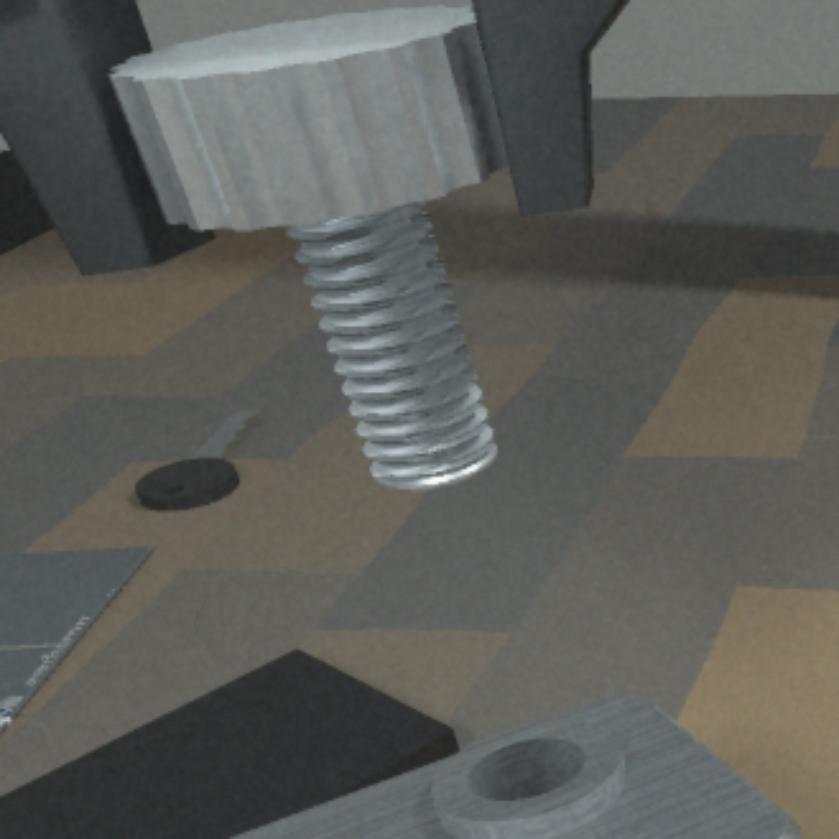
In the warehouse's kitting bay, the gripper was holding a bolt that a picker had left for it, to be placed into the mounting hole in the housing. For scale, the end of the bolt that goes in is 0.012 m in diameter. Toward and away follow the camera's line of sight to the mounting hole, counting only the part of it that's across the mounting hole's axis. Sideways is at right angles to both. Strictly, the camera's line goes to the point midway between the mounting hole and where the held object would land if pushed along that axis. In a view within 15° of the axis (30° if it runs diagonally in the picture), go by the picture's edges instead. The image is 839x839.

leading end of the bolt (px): (437, 466)
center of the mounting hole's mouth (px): (527, 768)
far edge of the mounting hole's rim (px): (519, 742)
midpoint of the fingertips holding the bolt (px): (359, 228)
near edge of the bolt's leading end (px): (443, 488)
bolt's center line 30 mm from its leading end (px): (325, 117)
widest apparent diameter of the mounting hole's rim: 121 px
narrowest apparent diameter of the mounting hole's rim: 56 px
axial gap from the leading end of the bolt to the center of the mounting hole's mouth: 32.9 mm
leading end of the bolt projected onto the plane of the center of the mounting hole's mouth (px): (523, 764)
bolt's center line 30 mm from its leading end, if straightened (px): (334, 112)
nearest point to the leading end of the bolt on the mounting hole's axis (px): (440, 468)
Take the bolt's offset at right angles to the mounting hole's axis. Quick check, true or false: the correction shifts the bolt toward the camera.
True
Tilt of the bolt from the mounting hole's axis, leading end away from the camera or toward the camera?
away
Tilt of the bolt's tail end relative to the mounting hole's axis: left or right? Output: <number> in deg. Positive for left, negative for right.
1
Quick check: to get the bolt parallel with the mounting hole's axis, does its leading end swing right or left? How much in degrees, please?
left, 1 degree
